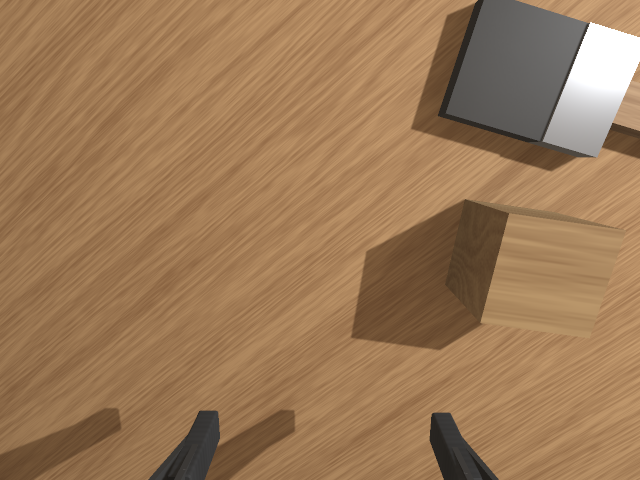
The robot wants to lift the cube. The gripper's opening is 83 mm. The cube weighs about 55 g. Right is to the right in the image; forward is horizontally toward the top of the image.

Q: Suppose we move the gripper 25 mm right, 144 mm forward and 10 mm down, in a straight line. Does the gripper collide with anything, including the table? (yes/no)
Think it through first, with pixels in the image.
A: Path of the gripper's tip: [324, 425] to [402, 29]
Height above the table: 58 mm to 48 mm
Nothing is in the way.
Answer: no

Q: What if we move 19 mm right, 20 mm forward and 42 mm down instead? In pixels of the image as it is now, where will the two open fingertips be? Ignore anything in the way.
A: [278, 329] and [447, 330]

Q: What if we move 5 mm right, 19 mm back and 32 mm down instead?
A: [250, 410] and [420, 412]

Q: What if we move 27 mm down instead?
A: [235, 383] and [414, 385]

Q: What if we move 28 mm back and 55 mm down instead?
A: [250, 397] and [399, 398]

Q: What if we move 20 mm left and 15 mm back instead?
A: [171, 455] and [376, 457]
